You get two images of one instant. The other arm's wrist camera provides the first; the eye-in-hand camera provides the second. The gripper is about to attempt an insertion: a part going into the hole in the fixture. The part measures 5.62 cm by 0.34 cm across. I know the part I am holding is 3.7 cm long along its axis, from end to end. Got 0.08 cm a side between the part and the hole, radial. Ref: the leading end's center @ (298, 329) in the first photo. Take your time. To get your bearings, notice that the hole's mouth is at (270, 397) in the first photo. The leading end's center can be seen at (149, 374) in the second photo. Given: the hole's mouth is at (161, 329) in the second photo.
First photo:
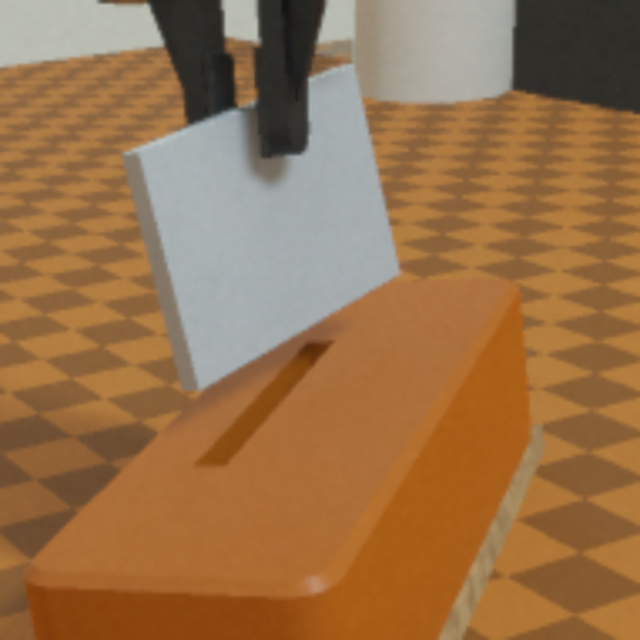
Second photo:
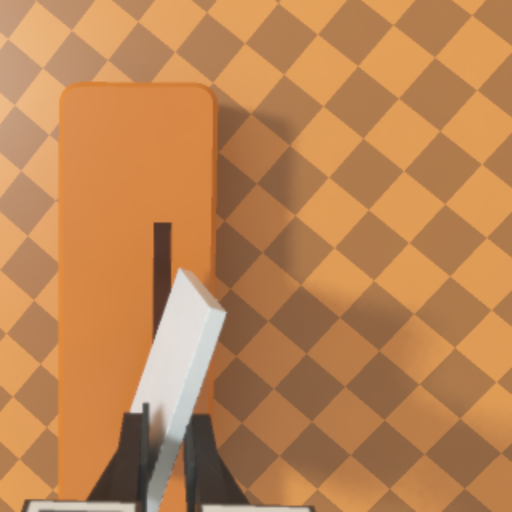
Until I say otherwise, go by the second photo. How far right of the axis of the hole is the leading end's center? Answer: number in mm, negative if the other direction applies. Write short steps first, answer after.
Leading end at (149, 374), hole at (161, 329)
Gap along the axis ≈ 8.3 mm
Pushed straight in, it lands at (150, 361)
Its miss has a component of 10.5 px left
Scale that way ≈ 3.71 px/mm
Offset = 10.5 / 3.71 = 2.8 mm
=> -2.8
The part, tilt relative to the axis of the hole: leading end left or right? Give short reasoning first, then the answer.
Leading end at (149, 374)
30 mm back along its center line: (163, 436)
If it were straight, that would be at (146, 436)
The difference has a component of 17.4 px right
At about 5.12 px/mm, that's 17.4 / 5.12 = 3.4 mm
Its rear end leans asin(3.4 / 30) = 7° that way, so its leading end points left
=> left
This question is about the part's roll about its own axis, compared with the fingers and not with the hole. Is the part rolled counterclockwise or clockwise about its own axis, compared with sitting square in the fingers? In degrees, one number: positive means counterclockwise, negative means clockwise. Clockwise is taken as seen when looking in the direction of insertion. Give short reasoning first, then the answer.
Across its leading end, its midline runs from (143, 372) to (155, 375)
Square in the fingers, that would run from (142, 374) to (156, 373)
So it's rolled about 18° clockwise
=> -18
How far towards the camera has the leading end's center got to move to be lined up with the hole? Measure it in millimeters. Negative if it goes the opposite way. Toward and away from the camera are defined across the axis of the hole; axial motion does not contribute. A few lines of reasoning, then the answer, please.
The second photo: leading end at (149, 374), hole at (161, 329)
The first photo: leading end at (298, 329), hole at (270, 397)
Let g be the gap along the axis, d the offset away from the second photo's camera, and s the offset to the right in the second photo
s ≈ -2.8 mm
In the second photo it looks 11.0 mm out along the axis: 0.31 g + 0.95 d + 0.03 s = 11.0
In the first photo it looks 10.2 mm out along the axis: 0.95 g + 0.29 d + 0.11 s = 10.2
Solving: g = 8.3 mm, d = 8.9 mm
=> +8.9
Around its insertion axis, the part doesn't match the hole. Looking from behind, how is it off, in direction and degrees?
Clockwise by 18°
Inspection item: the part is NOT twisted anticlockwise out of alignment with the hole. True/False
True
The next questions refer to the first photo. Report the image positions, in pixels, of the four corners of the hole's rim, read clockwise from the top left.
(307, 341), (335, 340), (225, 466), (193, 466)
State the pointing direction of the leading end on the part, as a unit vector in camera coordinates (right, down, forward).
[0.26, 0.94, 0.23]
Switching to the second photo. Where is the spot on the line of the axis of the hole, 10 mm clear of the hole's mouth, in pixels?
(161, 341)
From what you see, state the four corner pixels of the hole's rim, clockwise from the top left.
(153, 222), (172, 222), (169, 433), (151, 433)
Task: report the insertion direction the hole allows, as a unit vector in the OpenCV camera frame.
[0.02, -0.05, 1.00]
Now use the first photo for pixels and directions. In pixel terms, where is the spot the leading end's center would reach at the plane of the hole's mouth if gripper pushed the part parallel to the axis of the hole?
(304, 378)
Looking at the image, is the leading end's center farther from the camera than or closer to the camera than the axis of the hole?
farther
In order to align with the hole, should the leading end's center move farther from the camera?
no
